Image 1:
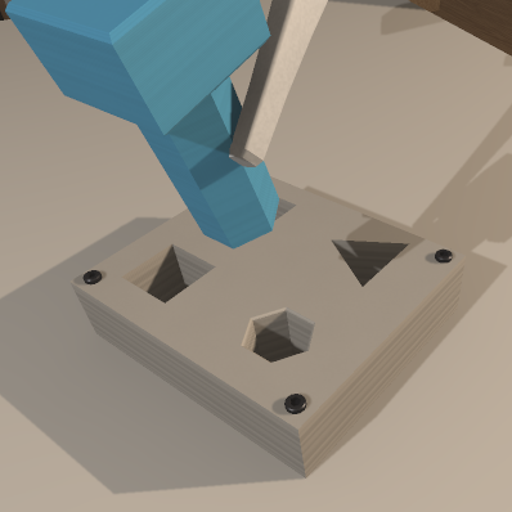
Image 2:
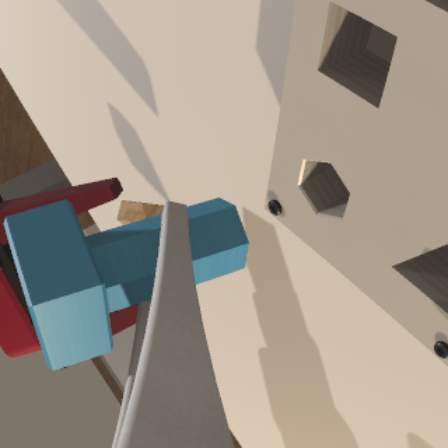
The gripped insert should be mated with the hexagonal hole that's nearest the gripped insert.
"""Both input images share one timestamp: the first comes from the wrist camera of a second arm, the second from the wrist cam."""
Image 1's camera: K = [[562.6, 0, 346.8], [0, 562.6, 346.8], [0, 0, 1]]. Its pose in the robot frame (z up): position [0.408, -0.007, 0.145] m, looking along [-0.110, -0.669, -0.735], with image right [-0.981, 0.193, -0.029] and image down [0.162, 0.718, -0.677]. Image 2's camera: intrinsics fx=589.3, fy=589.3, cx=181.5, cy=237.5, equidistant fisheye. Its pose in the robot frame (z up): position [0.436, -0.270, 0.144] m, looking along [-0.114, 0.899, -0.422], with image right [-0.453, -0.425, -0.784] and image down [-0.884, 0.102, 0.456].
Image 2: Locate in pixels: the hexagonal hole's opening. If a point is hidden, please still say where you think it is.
(323, 189)
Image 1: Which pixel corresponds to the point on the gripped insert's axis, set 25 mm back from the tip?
(200, 135)
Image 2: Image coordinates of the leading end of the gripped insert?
(232, 232)
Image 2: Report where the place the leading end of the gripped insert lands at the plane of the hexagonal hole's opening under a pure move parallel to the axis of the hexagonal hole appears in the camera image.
(325, 175)
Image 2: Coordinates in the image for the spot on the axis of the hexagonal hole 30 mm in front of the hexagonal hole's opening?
(255, 232)
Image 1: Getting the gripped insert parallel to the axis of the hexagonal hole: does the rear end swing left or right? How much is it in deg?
12° right
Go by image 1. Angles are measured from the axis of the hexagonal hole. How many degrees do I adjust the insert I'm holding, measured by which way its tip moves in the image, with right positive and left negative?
-12°
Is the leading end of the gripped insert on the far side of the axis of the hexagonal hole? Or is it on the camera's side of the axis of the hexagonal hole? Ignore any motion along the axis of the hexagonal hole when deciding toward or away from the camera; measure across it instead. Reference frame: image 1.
far side
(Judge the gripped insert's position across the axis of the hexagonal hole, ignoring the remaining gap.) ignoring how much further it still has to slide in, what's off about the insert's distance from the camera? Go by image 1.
it's too far
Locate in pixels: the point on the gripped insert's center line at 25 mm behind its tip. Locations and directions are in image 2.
(147, 258)
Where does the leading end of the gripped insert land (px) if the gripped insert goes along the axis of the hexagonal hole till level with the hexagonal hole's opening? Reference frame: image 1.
(263, 326)
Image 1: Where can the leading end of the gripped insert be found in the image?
(241, 216)
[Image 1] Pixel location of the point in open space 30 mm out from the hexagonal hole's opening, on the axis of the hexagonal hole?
(264, 253)
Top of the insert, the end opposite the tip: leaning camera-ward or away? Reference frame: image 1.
Camera-ward
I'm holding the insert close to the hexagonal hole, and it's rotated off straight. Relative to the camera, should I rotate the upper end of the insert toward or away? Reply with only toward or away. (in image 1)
away
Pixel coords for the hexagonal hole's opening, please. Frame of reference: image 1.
(278, 333)
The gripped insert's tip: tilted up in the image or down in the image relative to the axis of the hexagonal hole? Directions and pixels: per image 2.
down
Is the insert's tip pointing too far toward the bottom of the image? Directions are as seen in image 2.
Yes
